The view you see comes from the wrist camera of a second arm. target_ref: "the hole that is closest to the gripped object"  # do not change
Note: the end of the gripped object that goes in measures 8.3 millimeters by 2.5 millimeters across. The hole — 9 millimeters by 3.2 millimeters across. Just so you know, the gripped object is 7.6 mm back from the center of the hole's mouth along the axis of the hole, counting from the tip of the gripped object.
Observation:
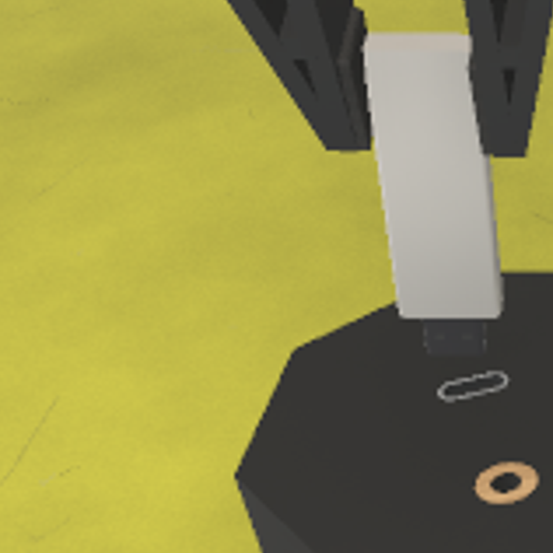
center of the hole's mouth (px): [473, 386]
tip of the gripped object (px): [456, 351]
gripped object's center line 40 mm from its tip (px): [425, 84]
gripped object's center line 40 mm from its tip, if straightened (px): [396, 88]
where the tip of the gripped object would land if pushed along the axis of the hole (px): [466, 395]
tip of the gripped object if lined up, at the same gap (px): [463, 343]
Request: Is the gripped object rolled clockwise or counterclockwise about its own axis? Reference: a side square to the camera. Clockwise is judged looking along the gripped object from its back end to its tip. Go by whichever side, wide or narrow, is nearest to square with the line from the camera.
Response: clockwise
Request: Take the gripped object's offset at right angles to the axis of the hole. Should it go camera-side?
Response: No.
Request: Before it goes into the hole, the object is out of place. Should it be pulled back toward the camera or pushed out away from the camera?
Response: Pushed out
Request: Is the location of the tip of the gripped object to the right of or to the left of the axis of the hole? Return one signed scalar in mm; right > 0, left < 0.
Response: -1.2
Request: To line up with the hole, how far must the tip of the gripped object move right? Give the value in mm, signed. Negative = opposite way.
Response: 1.2
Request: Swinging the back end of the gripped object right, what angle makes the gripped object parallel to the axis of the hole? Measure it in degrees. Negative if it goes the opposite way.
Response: -5.2
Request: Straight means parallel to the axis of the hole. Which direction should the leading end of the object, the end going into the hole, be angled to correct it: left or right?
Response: right
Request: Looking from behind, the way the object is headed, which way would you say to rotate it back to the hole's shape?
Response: Counterclockwise.
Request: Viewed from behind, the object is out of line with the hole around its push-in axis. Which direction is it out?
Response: Clockwise
